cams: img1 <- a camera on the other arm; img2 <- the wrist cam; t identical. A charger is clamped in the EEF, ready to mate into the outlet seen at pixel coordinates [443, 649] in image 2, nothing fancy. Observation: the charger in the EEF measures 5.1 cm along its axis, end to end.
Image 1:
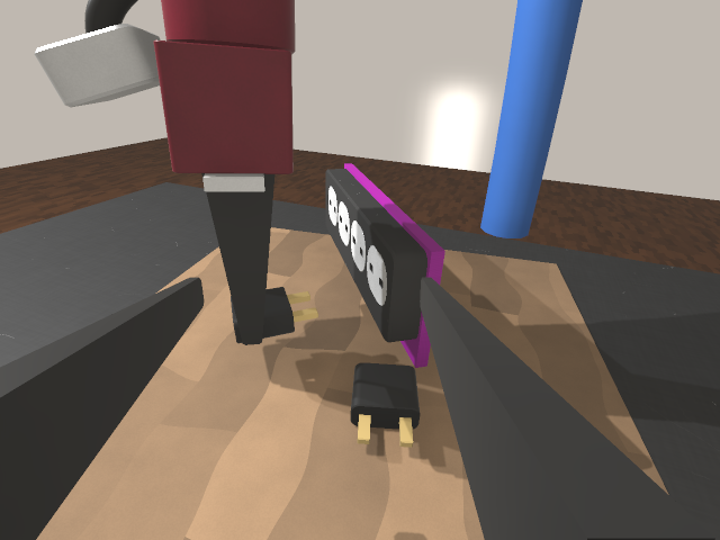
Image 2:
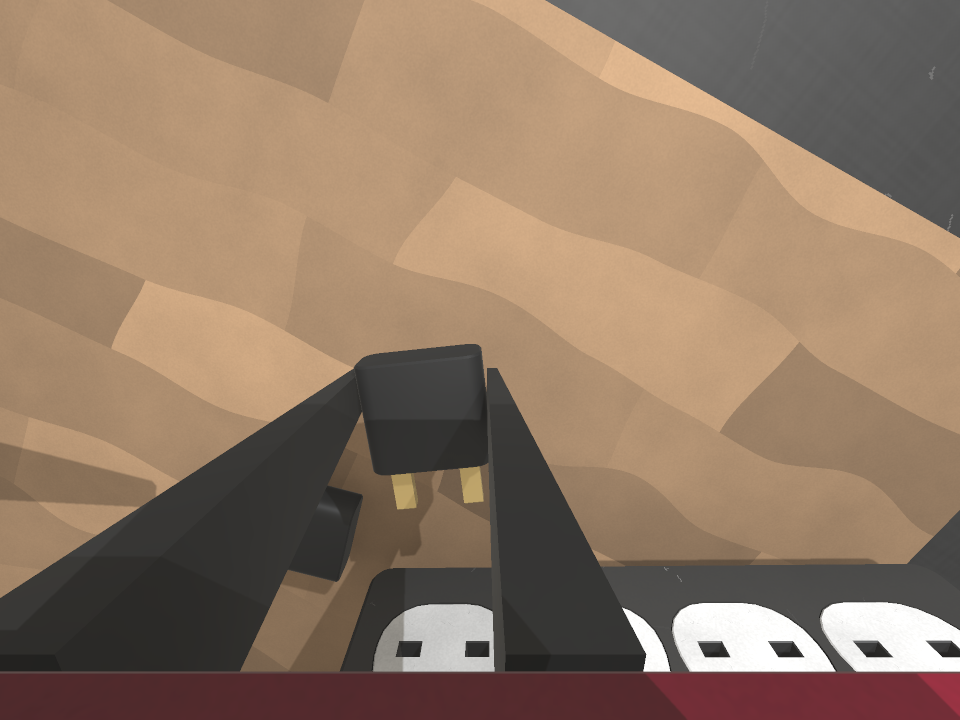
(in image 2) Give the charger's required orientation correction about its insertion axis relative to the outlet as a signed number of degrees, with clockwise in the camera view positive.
2°
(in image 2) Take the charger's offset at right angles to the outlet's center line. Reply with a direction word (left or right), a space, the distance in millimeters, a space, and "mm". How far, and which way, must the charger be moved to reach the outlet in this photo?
left 3.1 mm
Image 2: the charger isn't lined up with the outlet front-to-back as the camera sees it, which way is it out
back, away from the camera
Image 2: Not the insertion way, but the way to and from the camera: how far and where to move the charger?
17.0 mm closer to the camera
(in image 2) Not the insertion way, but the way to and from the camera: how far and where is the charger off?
17.0 mm too far from the camera
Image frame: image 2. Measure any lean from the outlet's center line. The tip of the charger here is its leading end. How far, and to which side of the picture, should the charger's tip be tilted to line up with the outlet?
3° to the left
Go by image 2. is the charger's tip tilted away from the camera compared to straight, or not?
no
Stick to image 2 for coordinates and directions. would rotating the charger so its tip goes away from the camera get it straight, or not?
yes
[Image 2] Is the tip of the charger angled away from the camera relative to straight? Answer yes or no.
no
